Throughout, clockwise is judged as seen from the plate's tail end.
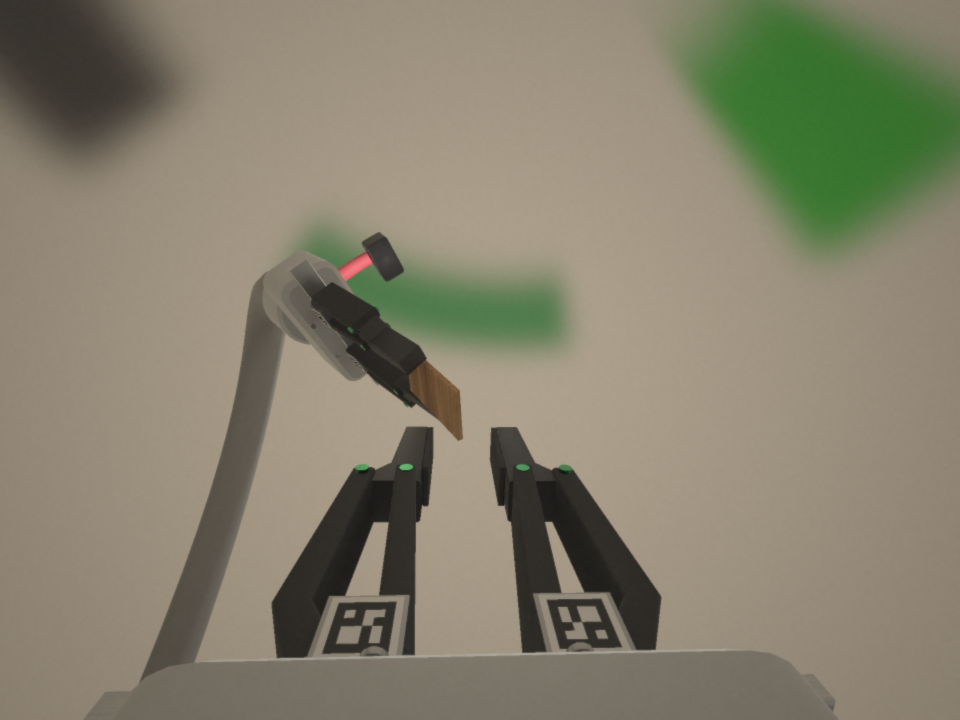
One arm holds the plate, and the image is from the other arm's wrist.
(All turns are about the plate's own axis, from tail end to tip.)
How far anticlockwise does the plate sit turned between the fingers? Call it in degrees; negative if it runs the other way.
+22
